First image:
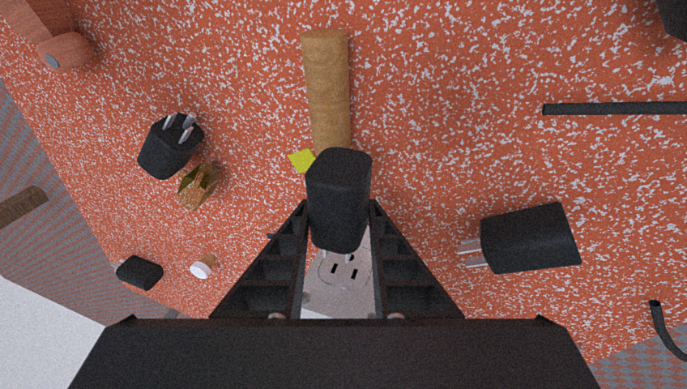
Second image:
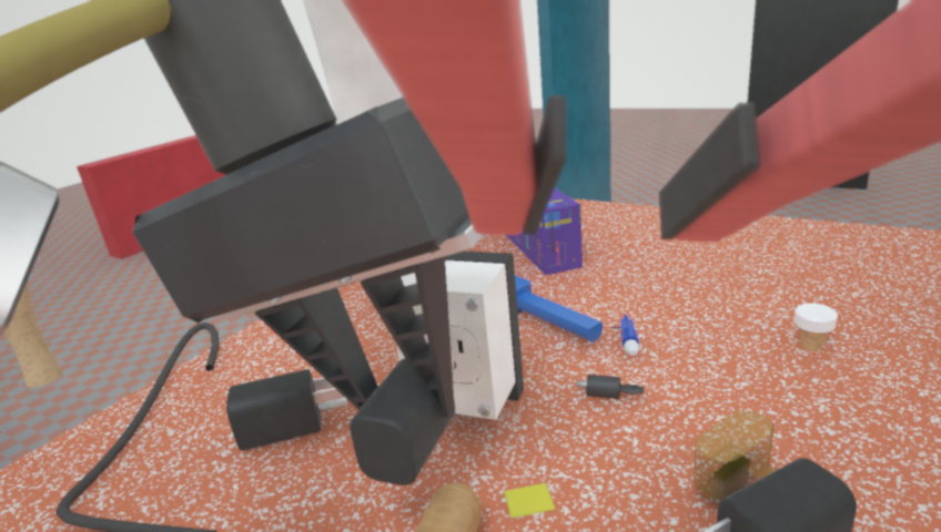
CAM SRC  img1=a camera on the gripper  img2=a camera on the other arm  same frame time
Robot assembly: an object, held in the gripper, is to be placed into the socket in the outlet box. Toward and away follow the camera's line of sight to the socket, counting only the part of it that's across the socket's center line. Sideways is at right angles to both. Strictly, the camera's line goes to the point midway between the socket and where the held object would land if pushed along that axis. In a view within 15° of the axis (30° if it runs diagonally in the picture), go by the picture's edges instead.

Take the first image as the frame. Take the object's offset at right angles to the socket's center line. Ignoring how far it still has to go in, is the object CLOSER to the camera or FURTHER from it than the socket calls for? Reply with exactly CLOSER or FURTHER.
CLOSER
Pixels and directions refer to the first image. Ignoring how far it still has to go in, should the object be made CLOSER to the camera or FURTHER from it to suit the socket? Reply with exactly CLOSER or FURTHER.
FURTHER
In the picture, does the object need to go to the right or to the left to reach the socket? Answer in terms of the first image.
It needs to go to the right.
